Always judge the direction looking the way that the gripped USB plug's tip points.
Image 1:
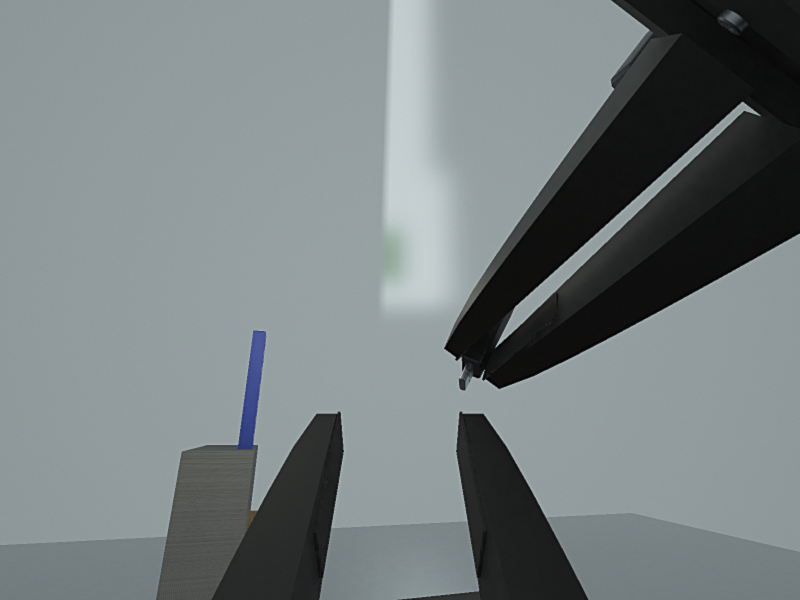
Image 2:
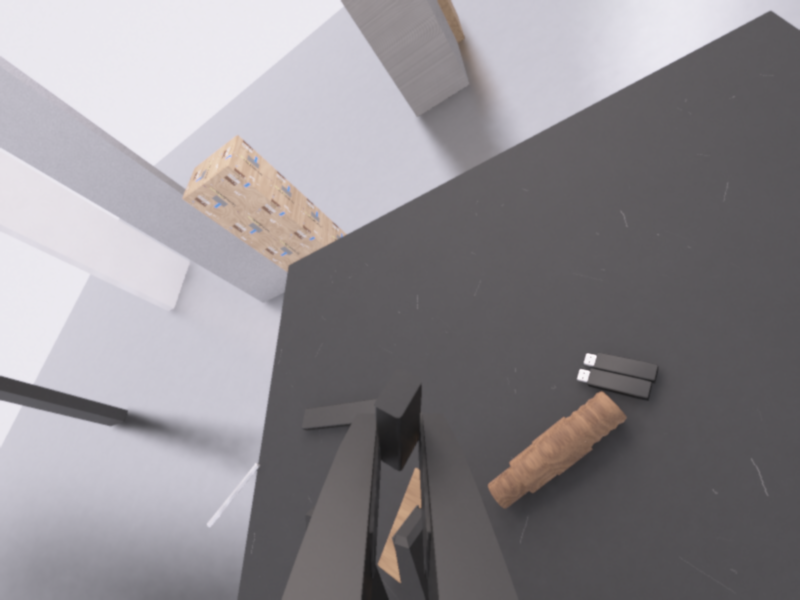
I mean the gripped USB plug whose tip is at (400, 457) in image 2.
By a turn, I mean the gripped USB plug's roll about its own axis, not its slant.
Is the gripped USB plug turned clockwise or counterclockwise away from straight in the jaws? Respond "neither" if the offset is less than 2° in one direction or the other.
clockwise
